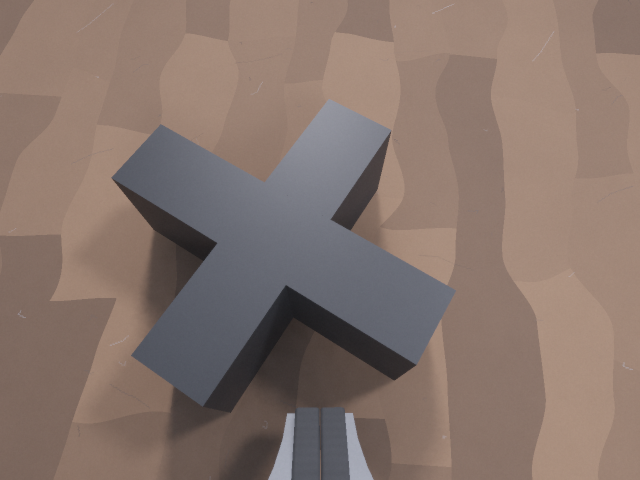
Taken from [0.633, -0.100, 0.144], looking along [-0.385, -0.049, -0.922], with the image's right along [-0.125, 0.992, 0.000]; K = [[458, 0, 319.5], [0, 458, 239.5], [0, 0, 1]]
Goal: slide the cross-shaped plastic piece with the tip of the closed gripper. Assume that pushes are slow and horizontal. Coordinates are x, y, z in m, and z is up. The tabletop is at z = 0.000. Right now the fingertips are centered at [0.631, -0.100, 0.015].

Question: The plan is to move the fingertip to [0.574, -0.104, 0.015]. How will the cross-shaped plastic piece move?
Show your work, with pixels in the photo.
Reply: The push goes from [320, 423] to [332, 223].
In the photo, it goes mostly up.
The center of mass is at [280, 255].
The push's line passes right of the center of mass.
Pushing up, right of the center of mass, turns it counterclockwise.
Answer: It slides, and turns counterclockwise by about 30° (seen from above).

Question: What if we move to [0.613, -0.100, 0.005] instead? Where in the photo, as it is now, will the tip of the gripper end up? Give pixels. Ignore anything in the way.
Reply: [327, 361]

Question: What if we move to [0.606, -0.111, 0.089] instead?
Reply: [264, 205]

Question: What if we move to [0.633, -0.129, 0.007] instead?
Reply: [218, 419]

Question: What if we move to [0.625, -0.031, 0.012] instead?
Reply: [584, 436]
